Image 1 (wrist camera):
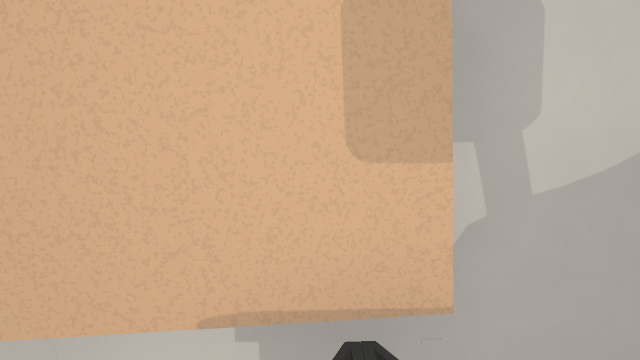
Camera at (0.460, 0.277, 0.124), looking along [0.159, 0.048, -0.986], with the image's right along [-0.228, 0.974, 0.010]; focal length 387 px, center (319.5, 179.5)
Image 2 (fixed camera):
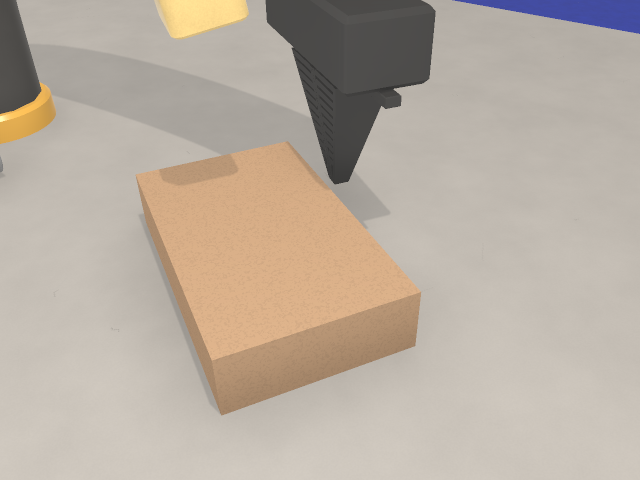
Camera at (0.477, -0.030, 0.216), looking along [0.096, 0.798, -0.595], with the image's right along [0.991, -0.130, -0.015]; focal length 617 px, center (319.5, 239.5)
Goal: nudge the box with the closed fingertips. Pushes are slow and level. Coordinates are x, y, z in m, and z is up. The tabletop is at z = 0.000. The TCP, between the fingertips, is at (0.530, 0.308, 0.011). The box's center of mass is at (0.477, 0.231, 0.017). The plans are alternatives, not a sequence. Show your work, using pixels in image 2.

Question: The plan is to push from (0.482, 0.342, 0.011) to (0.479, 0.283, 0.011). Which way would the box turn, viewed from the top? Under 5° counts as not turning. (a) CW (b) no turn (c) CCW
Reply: Center of mass: (261, 251)
Path: (260, 159) to (260, 207)
The line of the push goes through the center of mass.
That leaves almost no lever to turn it.
Answer: b

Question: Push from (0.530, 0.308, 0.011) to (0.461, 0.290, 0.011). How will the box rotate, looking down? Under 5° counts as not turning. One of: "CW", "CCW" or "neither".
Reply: Center of mass: (261, 251)
Path: (338, 179) to (231, 202)
Looking along the push, its line passes 0.061 m right of the center of mass.
Pushing on the right turns it counterclockwise.
Answer: CCW

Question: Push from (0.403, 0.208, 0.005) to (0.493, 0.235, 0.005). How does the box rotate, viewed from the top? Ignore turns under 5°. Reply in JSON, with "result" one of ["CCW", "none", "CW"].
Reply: Center of mass: (261, 251)
Path: (117, 311) to (292, 261)
Looking along the push, its line passes 0.001 m right of the center of mass.
That leaves almost no lever to turn it.
Answer: {"result": "none"}

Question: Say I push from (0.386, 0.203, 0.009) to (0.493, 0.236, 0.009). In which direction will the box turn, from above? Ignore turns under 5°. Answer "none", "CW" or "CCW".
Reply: Center of mass: (261, 251)
Path: (79, 316) to (292, 256)
Looking along the push, its line passes 0.001 m right of the center of mass.
That leaves almost no lever to turn it.
Answer: none

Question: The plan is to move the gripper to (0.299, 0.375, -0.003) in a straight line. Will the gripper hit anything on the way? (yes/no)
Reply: Path of the gripper's tip: (338, 179) to (0, 174)
Height above the table: 0.011 m to -0.003 m
After 0.019 m, a finger hits the box at (302, 157).
Answer: yes

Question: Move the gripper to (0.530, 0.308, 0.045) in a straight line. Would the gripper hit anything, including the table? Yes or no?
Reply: Path of the gripper's tip: (338, 179) to (338, 131)
Height above the table: 0.011 m to 0.045 m
Nothing is in the way.
Answer: No
